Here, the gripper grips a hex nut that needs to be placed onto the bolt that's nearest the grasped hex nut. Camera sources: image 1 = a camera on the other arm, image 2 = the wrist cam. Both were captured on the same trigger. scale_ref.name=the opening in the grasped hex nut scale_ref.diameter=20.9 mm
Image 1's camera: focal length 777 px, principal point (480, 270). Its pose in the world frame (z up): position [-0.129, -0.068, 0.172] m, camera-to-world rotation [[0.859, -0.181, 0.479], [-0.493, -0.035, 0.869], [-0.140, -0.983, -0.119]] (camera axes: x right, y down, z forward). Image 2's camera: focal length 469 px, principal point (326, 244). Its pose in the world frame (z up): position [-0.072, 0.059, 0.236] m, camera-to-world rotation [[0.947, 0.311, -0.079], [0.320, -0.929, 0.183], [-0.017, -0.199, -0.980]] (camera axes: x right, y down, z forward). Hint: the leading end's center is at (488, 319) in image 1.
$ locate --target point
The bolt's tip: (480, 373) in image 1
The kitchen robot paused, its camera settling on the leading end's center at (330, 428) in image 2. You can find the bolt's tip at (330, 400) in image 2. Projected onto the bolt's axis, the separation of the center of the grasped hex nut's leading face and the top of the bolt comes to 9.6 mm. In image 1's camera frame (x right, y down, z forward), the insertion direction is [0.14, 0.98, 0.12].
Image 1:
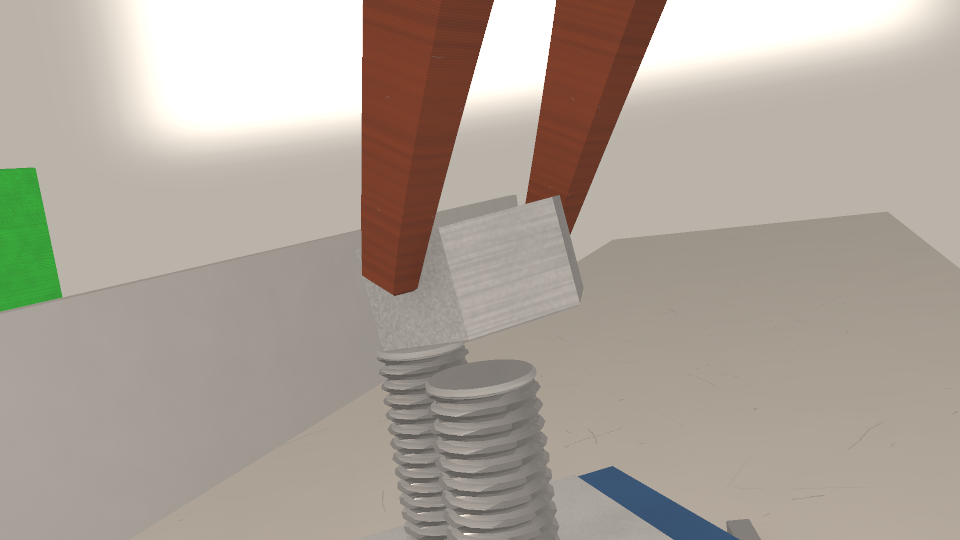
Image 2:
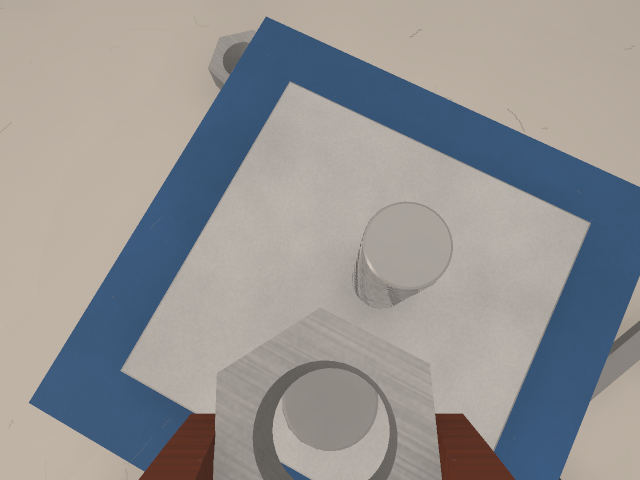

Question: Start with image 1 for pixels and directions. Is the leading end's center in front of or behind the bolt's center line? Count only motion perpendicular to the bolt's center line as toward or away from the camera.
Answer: in front

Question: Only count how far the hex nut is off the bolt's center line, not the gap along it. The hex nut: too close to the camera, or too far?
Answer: Too close

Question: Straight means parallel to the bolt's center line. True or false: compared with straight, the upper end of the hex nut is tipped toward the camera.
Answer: False

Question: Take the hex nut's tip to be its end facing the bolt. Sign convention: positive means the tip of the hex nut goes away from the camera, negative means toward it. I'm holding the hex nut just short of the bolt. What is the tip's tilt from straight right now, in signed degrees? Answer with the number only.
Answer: -3

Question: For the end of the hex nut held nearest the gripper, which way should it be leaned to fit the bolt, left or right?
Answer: right

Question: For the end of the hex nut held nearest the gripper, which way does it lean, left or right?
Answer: left
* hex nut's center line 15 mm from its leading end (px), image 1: (465, 232)
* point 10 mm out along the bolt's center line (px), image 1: (472, 316)
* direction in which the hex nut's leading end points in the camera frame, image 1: [0.26, 0.96, 0.07]
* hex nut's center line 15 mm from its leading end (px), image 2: (325, 434)
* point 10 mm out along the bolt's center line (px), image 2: (329, 407)
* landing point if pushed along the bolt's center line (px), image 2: (331, 419)
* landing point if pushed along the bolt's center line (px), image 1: (496, 374)
